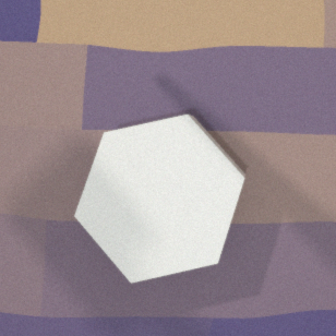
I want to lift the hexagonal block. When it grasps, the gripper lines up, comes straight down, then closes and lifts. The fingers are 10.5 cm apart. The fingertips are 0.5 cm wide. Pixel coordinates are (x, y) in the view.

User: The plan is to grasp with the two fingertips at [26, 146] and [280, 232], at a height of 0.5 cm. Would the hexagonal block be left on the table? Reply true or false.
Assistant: false
